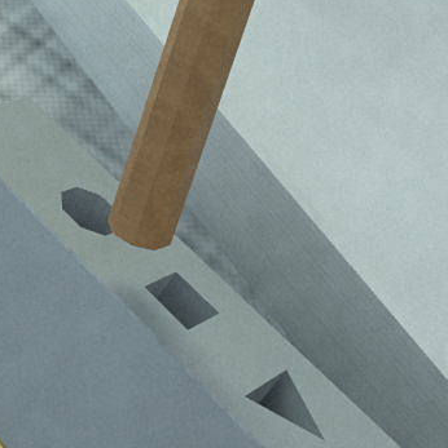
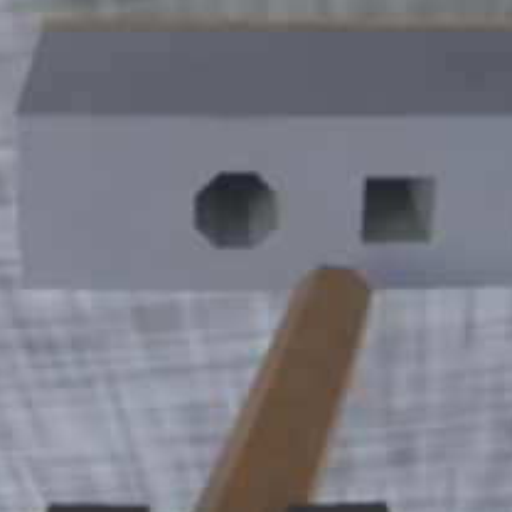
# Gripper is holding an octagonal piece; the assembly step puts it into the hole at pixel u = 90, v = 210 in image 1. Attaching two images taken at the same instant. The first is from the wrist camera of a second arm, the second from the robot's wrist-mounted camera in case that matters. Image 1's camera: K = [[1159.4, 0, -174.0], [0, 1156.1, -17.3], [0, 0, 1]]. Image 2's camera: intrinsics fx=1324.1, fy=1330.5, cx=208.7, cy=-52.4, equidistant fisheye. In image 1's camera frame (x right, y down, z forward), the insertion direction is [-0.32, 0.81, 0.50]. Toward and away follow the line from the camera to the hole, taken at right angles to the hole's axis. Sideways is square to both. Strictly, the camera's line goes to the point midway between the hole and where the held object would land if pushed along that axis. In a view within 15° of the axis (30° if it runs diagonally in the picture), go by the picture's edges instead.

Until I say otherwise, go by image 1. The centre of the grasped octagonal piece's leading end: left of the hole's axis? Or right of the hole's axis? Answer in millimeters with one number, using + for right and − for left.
9.7
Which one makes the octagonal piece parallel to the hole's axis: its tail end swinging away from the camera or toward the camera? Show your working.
If it were straight, the octagonal piece would be seen about 56° from end-on
It's seen about 66° from end-on
Its tail end leans 66 - 56 = 10° away from the camera, so its leading end points toward the camera
Answer: toward
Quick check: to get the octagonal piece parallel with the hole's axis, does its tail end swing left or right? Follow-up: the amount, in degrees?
12° right
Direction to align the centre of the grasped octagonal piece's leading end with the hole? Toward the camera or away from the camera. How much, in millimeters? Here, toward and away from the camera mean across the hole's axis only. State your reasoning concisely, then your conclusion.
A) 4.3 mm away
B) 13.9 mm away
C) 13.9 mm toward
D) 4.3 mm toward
Image 1: leading end at (137, 235), hole at (90, 210)
Image 2: leading end at (334, 298), hole at (236, 211)
Let g be the gap along the axis, d the offset away from image 1's camera, and s the offset to the right in image 1
s ≈ 9.7 mm
In image 1 it looks 0.8 mm out along the axis: 0.83 g + 0.56 d - 0.01 s = 0.8
In image 2 it looks 14.4 mm out along the axis: 0.41 g - 0.88 d - 0.22 s = 14.4
Solving: g = 10.5 mm, d = -13.9 mm
Answer: B
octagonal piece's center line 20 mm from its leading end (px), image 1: (170, 138)
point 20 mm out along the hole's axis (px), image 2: (243, 271)
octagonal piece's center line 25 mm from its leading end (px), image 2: (306, 374)
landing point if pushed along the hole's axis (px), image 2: (327, 267)
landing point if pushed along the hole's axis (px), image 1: (112, 273)
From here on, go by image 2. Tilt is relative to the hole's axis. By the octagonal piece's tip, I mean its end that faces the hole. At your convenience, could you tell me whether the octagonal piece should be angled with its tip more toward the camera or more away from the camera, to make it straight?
Toward
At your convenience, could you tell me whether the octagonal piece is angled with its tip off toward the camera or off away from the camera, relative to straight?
Away
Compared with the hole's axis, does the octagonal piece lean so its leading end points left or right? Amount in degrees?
14° right
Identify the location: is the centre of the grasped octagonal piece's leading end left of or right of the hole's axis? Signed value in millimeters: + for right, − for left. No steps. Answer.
11.9
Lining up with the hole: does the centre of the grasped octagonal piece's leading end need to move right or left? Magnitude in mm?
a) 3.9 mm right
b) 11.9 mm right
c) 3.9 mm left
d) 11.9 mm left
d
